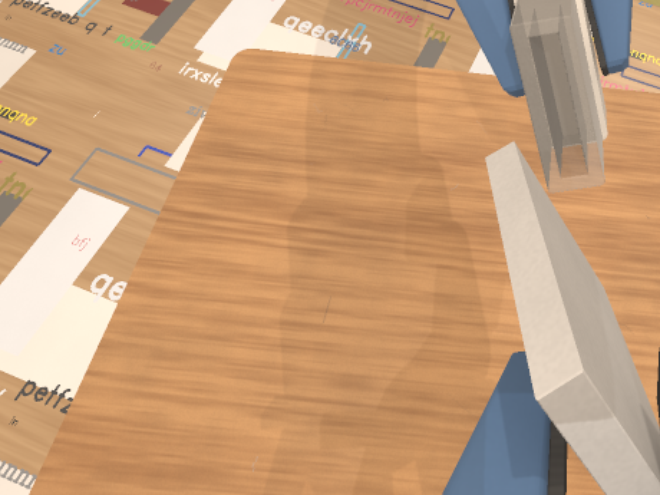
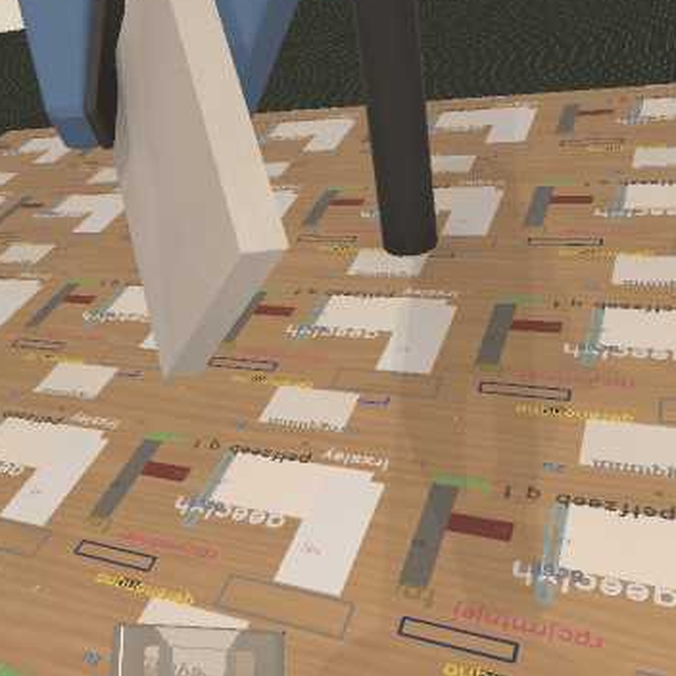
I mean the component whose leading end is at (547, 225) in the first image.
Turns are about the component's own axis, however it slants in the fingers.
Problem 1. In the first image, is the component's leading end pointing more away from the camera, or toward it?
away

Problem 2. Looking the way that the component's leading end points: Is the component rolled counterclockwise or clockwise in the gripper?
counterclockwise
